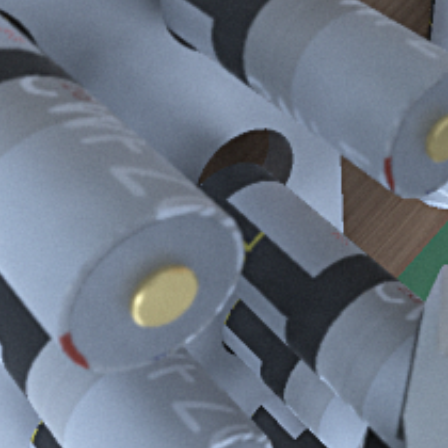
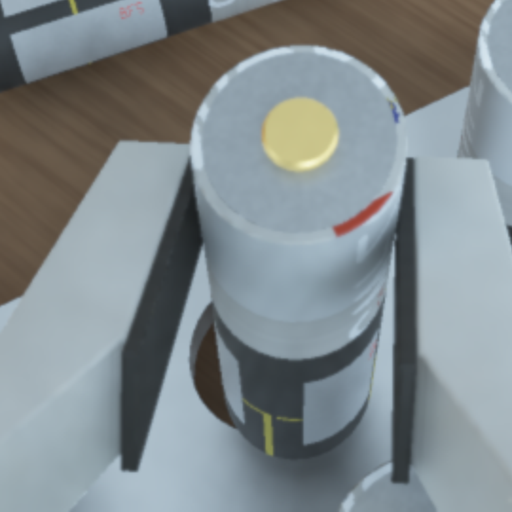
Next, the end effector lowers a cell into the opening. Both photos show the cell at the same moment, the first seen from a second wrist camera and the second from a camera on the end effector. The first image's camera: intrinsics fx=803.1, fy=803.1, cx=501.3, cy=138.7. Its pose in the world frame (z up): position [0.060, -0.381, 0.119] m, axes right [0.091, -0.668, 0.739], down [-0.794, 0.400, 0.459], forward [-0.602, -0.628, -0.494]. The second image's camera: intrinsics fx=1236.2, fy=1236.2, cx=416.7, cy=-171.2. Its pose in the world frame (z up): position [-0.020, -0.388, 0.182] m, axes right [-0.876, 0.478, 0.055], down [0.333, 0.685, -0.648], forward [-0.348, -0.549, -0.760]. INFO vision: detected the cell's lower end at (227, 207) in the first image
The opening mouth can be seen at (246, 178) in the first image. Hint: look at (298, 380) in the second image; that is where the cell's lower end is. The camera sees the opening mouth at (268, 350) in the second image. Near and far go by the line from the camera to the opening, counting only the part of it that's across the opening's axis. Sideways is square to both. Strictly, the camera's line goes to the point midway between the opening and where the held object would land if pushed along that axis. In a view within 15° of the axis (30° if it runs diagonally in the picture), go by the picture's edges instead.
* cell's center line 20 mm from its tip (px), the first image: (297, 271)
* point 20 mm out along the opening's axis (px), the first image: (316, 235)
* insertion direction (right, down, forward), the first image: [-0.74, -0.46, 0.49]
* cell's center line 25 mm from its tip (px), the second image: (298, 307)
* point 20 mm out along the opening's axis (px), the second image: (261, 293)
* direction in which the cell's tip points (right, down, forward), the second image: [-0.07, 0.65, 0.75]
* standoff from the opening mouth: 2.8 mm
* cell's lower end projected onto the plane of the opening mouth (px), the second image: (298, 386)
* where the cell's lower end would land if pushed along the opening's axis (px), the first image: (218, 199)
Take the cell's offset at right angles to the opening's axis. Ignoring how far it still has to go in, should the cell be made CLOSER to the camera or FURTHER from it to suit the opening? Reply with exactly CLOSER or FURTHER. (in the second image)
FURTHER
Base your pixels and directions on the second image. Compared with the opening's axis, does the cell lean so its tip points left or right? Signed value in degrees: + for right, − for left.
-1.1
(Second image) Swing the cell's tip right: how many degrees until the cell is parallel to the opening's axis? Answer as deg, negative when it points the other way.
1.1
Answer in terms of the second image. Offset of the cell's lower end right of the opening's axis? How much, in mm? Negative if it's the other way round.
3.5
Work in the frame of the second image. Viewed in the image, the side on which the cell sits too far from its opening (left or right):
Right
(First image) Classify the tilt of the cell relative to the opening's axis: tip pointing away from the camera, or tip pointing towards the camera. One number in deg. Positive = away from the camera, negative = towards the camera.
-0.9
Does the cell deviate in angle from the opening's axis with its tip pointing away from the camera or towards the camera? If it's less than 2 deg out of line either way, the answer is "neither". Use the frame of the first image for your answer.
neither
